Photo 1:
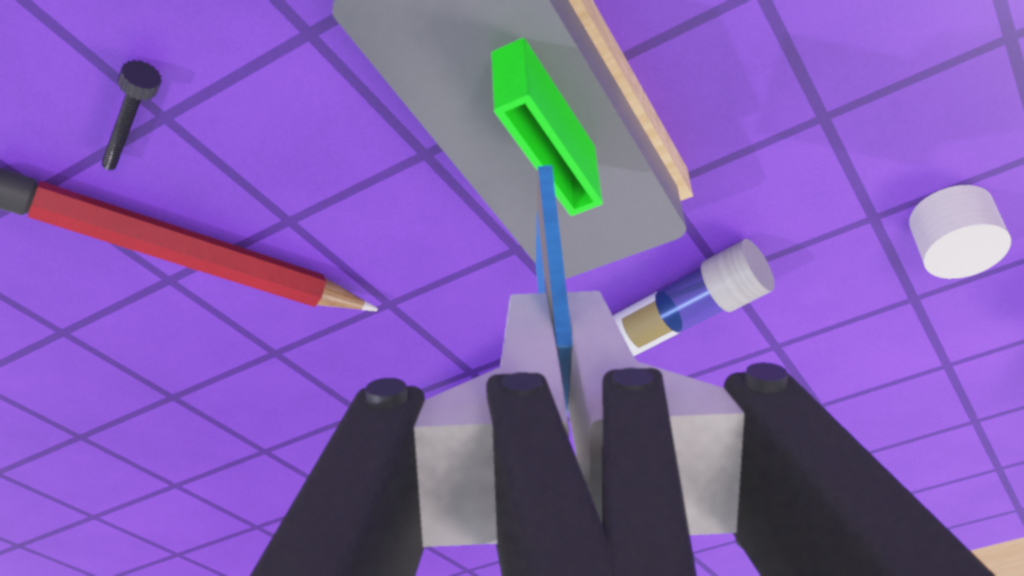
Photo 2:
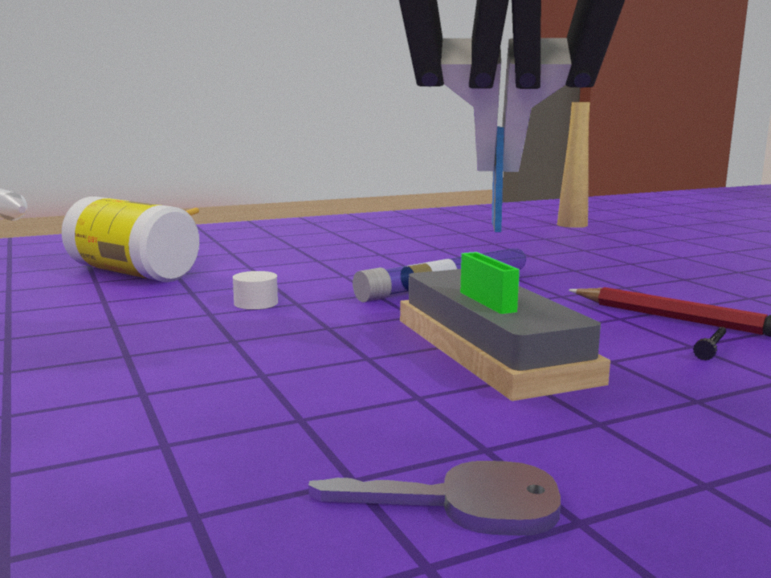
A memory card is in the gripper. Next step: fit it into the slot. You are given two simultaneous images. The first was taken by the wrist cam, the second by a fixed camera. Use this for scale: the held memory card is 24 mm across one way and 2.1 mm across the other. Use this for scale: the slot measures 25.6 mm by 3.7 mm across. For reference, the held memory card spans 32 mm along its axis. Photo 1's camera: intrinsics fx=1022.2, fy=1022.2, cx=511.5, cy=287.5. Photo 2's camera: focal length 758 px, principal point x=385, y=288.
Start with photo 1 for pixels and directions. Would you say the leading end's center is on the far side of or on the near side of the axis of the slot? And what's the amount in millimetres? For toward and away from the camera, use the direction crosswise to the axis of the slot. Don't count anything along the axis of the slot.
Far side, 1.6 mm
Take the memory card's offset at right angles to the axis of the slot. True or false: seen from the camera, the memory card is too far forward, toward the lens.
False
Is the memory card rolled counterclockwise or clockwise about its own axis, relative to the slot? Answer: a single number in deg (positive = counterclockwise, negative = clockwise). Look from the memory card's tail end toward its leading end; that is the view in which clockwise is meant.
-27
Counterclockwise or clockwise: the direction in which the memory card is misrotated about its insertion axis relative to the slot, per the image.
clockwise
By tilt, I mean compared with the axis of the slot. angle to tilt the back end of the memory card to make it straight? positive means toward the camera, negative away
+2°
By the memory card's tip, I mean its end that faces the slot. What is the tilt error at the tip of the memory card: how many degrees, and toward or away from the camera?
2° toward the camera
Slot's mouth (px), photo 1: x=551, y=159
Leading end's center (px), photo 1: x=543, y=217
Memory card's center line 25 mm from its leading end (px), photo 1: x=557, y=351
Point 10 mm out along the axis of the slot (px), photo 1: x=555, y=204
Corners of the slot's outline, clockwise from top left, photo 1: x=503, y=112, x=525, y=102, x=593, y=202, x=574, y=209
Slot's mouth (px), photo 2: x=489, y=261
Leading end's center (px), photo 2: x=496, y=227
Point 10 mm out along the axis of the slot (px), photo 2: x=490, y=231
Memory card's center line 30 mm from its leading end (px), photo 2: x=498, y=133
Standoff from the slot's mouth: 11.0 mm
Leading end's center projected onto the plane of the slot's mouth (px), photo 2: x=494, y=260
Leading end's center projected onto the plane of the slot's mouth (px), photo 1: x=539, y=167
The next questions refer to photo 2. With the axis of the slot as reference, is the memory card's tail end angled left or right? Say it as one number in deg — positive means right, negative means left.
-1
